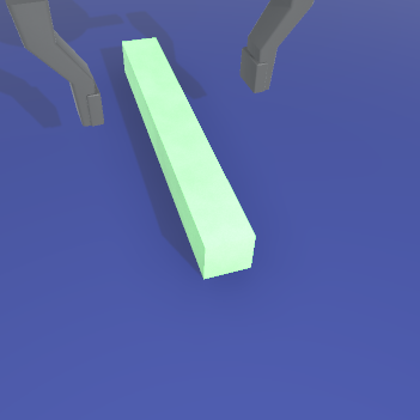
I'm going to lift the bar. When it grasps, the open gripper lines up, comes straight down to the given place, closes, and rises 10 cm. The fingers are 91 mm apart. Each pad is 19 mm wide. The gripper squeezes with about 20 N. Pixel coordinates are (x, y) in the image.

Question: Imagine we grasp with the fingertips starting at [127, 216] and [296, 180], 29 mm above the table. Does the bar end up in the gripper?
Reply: No.
